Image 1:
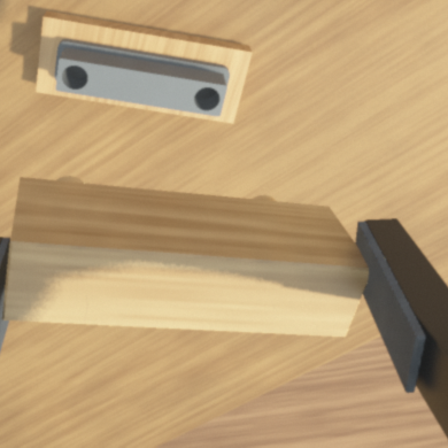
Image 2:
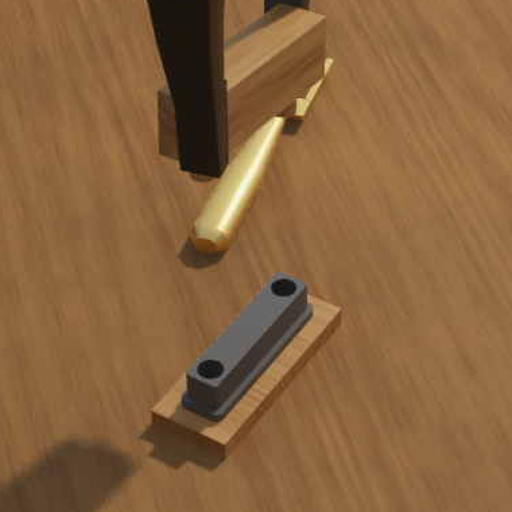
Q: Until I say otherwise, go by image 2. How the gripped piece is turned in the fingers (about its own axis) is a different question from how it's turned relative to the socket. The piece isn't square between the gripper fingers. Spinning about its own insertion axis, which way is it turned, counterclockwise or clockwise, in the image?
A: clockwise
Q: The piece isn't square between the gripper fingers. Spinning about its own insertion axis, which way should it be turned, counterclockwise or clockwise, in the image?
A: counterclockwise
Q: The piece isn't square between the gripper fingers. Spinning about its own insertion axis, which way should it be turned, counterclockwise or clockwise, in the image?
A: counterclockwise
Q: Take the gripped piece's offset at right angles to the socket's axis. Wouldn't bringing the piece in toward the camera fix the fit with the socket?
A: Yes
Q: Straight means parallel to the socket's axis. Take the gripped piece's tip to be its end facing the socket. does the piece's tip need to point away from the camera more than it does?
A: yes
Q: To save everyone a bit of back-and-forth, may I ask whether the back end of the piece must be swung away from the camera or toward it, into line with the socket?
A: Toward
